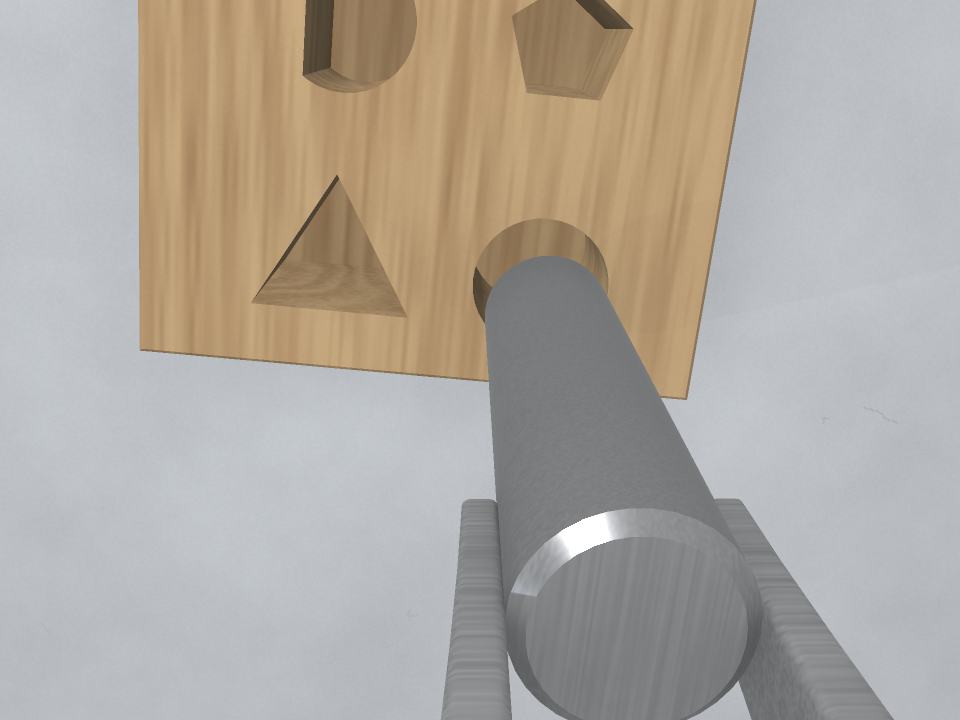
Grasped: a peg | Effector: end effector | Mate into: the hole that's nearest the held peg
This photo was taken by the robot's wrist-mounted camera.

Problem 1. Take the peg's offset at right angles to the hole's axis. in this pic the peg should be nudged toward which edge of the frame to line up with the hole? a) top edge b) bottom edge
a
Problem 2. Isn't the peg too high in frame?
No
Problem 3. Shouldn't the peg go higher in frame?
Yes
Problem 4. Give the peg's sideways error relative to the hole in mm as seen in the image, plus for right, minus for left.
+0.6 mm
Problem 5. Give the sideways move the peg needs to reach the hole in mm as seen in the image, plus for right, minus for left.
-0.6 mm
